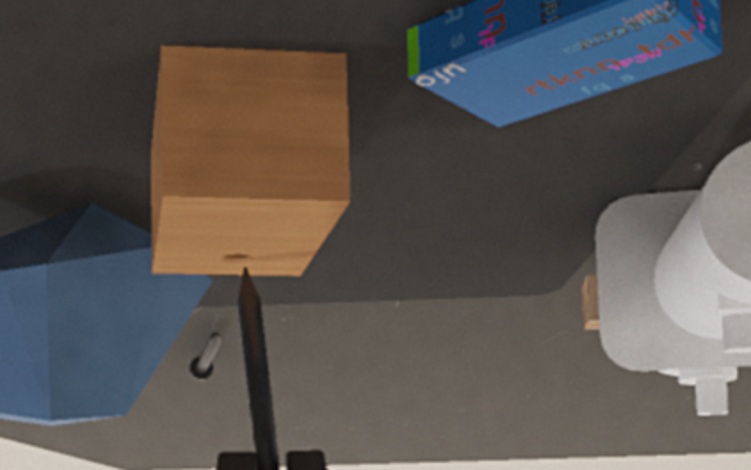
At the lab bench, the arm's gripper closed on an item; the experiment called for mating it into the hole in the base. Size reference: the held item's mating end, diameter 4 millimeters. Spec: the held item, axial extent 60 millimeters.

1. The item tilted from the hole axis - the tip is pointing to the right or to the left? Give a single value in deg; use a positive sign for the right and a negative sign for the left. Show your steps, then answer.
Tip at (245, 267)
30 mm back along its center line: (264, 437)
If it were straight, that would be at (248, 440)
The difference has a component of 16.4 px to the right
At about 5.93 px/mm, that's 16.4 / 5.93 = 2.8 mm
Its rear end leans asin(2.8 / 30) = 5° that way, so its tip points to the left
Answer: -5

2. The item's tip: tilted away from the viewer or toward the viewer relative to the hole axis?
Away

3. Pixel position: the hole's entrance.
(237, 258)

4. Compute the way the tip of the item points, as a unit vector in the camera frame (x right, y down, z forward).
[-0.11, -0.98, 0.17]

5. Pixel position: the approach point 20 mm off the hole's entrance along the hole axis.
(239, 373)

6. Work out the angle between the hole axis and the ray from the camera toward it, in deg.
74

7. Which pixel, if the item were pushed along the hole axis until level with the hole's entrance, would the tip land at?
(245, 259)

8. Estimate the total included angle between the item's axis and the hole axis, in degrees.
7
